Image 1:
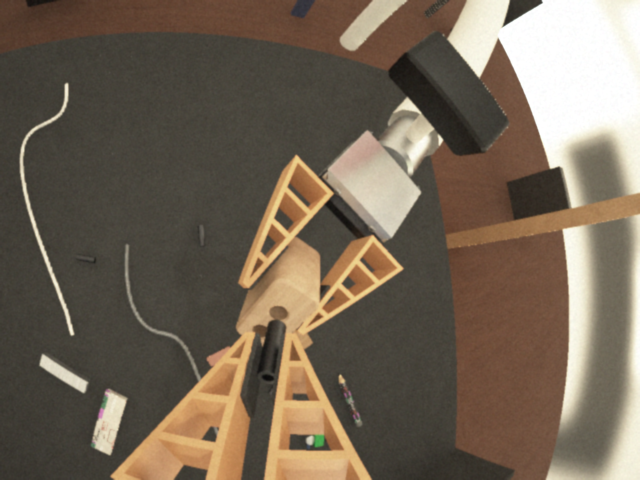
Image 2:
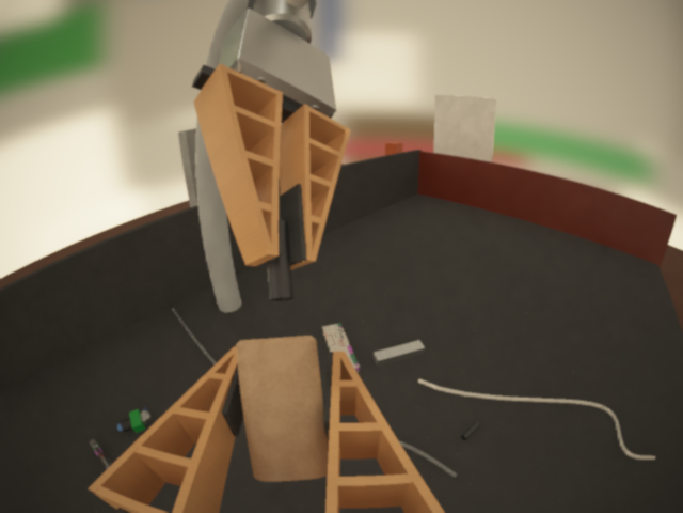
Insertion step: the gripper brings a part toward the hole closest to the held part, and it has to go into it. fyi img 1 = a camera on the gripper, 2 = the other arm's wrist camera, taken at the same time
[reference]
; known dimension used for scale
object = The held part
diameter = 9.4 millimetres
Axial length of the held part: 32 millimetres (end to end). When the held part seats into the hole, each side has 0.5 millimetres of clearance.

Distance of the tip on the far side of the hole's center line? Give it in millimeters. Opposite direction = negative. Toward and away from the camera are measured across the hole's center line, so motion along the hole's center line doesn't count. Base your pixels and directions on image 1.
-5
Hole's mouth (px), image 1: (278, 314)
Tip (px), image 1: (276, 326)
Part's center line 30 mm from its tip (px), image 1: (268, 374)
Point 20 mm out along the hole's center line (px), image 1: (273, 340)
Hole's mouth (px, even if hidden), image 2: (280, 338)
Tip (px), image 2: (281, 299)
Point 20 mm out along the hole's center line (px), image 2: (276, 289)
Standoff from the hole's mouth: 15 mm
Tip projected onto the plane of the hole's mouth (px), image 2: (284, 338)
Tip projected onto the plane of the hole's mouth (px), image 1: (280, 307)
